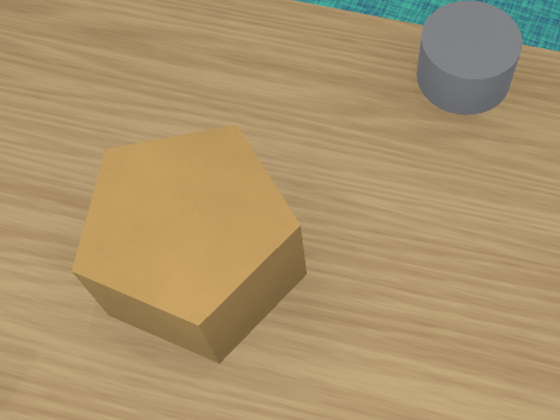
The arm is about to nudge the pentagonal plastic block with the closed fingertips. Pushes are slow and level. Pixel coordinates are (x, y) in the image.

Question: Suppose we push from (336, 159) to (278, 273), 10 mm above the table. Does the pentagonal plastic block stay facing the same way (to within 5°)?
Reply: No.
